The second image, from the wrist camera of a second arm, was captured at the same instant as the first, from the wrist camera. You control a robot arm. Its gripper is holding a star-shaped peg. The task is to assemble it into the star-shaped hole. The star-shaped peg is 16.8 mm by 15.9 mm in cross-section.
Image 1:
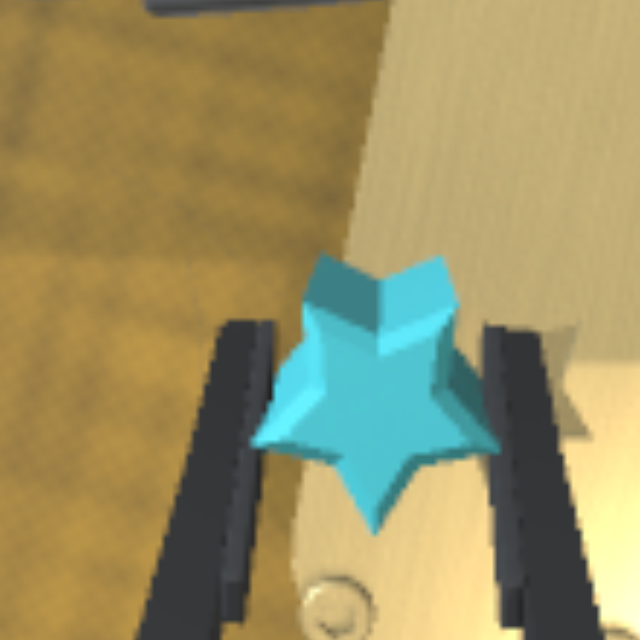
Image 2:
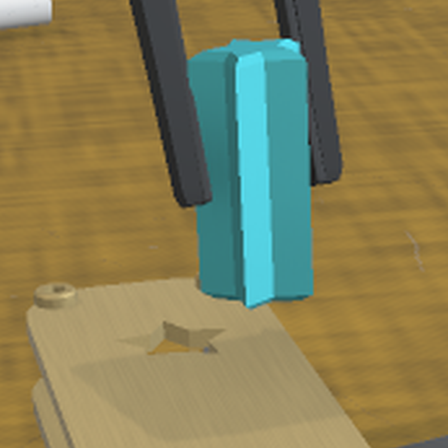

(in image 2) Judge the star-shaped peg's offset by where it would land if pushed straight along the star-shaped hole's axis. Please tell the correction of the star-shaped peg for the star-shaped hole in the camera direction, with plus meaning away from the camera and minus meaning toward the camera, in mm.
+1.4 mm
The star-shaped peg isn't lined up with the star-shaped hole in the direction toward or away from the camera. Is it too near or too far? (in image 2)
Too near
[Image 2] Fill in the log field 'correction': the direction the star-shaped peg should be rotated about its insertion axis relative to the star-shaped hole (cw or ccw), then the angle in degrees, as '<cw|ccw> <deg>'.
cw 9.4
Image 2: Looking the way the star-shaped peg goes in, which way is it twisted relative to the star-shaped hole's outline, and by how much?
Counterclockwise, 9.4°
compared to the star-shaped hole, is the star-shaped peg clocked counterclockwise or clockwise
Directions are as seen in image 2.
counterclockwise
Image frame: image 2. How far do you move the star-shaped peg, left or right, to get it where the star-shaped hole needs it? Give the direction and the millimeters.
13.0 mm left
